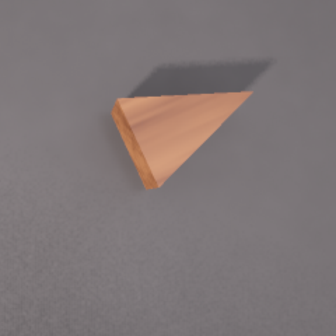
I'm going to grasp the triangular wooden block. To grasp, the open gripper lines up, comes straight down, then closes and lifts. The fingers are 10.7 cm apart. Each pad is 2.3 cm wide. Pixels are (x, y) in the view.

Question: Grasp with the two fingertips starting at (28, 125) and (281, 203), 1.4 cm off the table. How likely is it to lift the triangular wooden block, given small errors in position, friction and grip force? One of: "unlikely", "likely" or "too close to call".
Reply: too close to call
